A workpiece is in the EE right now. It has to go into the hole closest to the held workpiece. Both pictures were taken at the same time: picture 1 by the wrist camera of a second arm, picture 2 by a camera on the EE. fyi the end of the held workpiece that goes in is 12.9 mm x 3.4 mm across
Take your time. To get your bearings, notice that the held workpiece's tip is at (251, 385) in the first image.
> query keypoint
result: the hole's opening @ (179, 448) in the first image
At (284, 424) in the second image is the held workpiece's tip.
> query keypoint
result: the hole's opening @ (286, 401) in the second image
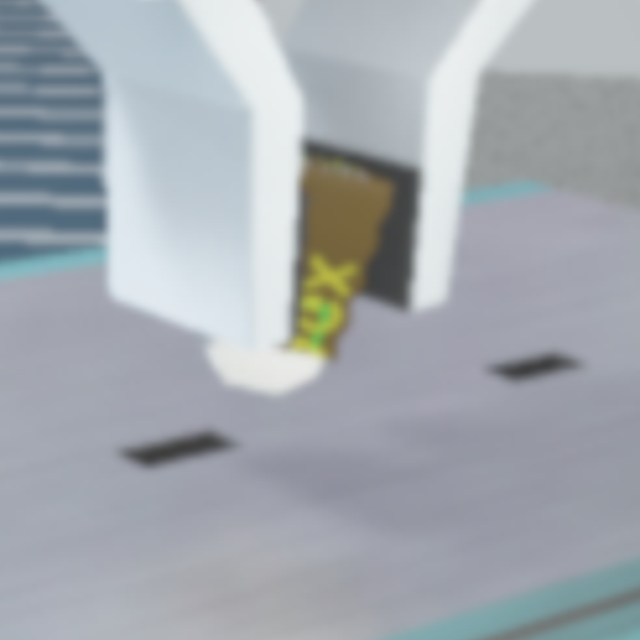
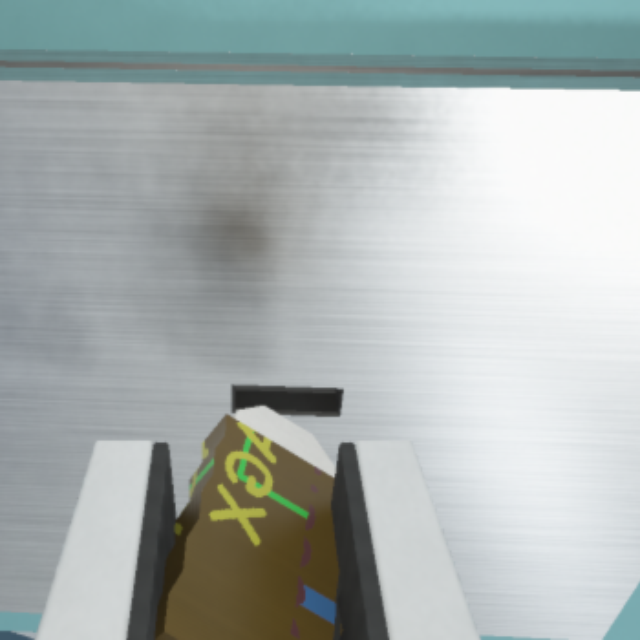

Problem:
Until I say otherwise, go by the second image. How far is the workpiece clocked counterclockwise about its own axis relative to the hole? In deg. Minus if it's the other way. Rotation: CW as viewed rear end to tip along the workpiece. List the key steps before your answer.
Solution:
Across its tip, its midline runs from (260, 409) to (308, 438)
Matched to the hole, that would run from (256, 418) to (312, 429)
So it's rolled about 28° clockwise
So: -28
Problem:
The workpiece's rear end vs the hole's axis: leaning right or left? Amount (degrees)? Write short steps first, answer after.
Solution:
Tip at (284, 424)
20 mm back along its center line: (248, 601)
If it were straight, that would be at (288, 619)
The difference has a component of 40.1 px left
At about 11.3 px/mm, that's 40.1 / 11.3 = 3.5 mm
Its rear end leans asin(3.5 / 20) = 10° that way, so its tip points right
So: left, 10 degrees
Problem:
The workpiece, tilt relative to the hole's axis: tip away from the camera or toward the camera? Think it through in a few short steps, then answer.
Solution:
If it were straight, the workpiece would be seen about 53° from end-on
It's seen about 48° from end-on
Its rear end leans 53 - 48 = 5° toward the camera, so its tip points away from the camera
So: away
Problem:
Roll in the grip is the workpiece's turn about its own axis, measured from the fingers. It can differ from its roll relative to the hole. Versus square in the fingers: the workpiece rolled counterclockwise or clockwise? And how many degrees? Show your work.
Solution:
Across its tip, its midline runs from (260, 409) to (308, 438)
Square in the fingers, that would run from (256, 419) to (312, 429)
So it's rolled about 29° clockwise
So: clockwise, 29 degrees
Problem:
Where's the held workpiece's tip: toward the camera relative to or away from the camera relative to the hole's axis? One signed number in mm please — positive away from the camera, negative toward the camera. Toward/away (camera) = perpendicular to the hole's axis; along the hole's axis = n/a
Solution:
-9.9
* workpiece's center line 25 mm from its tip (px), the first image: (318, 179)
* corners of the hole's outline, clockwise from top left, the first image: (118, 452), (210, 431), (239, 445), (147, 466)
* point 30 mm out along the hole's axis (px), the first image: (202, 207)
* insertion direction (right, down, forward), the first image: [-0.04, 0.94, 0.34]
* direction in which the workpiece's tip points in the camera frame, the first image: [-0.24, 0.92, 0.31]
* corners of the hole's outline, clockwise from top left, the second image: (234, 386), (340, 390), (337, 415), (234, 411)
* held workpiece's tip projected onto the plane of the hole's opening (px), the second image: (283, 351)
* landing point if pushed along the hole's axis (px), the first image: (241, 475)
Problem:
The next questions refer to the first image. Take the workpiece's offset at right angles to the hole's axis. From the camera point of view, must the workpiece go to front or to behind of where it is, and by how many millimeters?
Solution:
To behind, 6.5 mm
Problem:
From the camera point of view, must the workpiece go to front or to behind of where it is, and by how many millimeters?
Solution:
To behind, 6.5 mm
